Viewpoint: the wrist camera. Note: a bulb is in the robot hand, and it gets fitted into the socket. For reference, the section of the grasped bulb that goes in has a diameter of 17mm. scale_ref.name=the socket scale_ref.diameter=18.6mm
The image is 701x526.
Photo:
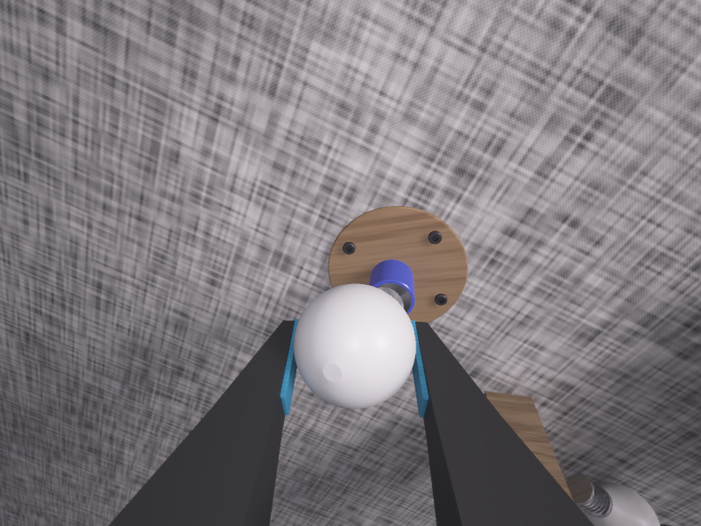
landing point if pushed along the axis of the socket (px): (385, 291)
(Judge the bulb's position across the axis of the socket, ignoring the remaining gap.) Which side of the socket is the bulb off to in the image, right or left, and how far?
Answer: Left, 2.5 mm
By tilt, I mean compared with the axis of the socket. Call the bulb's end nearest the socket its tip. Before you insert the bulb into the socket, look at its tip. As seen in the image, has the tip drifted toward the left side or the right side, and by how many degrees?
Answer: The right side, 12 degrees
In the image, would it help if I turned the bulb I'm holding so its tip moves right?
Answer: No
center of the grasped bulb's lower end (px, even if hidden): (384, 305)
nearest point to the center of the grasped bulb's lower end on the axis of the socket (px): (389, 316)
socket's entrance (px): (390, 301)
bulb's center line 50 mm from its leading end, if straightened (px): (375, 405)
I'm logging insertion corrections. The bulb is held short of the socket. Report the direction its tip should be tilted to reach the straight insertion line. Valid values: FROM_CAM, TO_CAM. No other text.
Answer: TO_CAM
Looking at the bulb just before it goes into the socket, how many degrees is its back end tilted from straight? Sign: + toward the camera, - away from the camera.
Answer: +15°
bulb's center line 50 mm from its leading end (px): (341, 360)
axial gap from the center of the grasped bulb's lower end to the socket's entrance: 11.5 mm
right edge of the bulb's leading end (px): (402, 308)
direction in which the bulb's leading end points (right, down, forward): [0.32, -0.19, 0.93]
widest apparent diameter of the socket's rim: 42 px
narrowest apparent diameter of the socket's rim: 34 px
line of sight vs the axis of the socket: 34°
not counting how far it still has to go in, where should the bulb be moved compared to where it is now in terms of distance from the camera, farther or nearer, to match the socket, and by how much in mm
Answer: farther, 5.0 mm
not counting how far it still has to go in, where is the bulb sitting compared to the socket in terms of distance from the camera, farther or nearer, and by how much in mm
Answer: nearer, 5.0 mm
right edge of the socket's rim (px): (411, 302)
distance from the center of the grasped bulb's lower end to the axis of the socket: 5.6 mm
